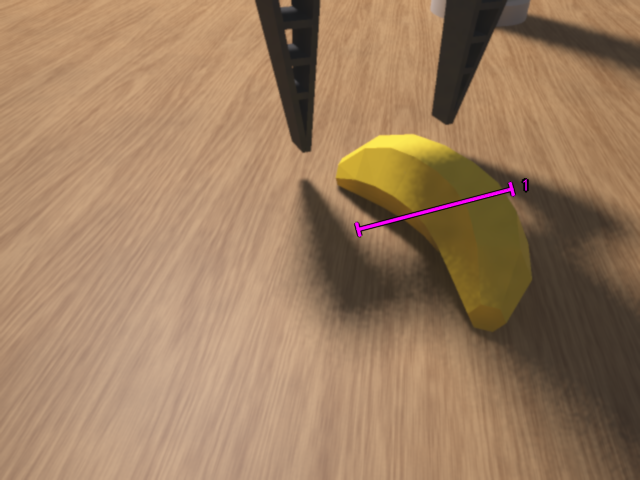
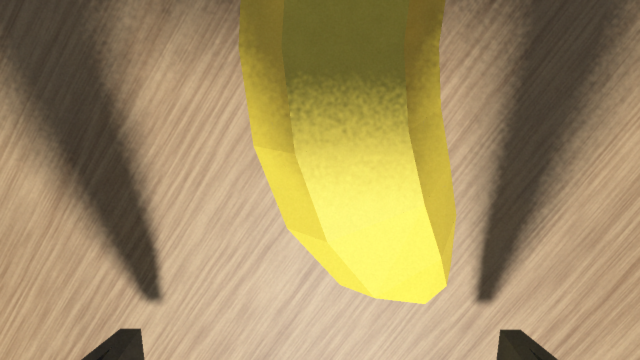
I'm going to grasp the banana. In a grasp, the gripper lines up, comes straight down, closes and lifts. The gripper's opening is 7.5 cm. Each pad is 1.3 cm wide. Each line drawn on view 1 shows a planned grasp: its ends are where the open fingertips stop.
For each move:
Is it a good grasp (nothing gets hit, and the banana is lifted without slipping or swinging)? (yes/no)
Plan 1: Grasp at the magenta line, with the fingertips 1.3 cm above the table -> yes
